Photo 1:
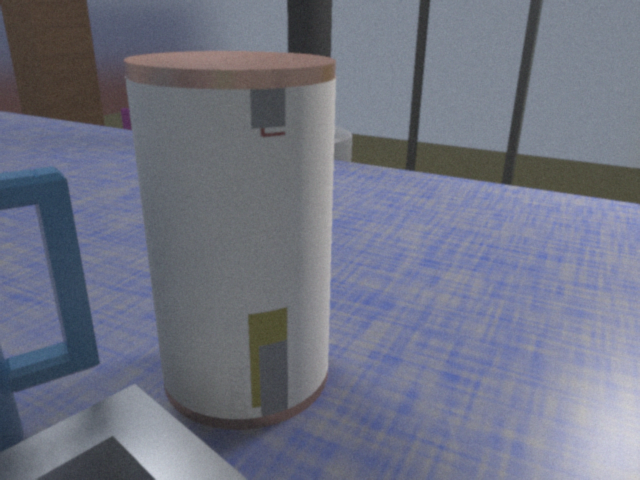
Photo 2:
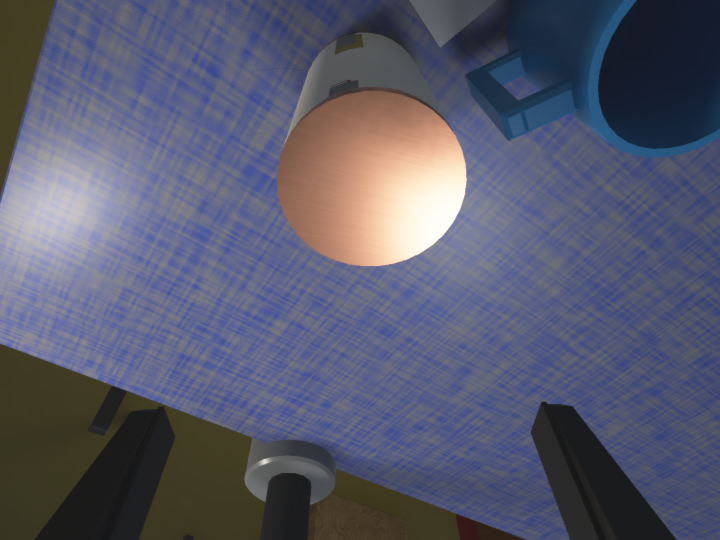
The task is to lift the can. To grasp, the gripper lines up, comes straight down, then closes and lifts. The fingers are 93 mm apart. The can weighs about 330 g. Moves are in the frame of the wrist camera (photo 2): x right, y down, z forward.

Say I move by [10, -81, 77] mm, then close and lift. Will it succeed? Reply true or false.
true

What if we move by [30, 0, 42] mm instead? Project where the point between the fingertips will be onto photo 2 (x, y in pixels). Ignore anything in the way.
[443, 379]

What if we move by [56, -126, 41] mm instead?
[518, 13]

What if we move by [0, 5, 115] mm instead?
[356, 355]

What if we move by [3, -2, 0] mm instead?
[364, 411]

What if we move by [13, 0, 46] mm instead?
[392, 376]

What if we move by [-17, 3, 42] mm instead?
[305, 386]

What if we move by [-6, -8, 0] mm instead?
[330, 388]

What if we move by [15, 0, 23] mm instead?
[405, 394]
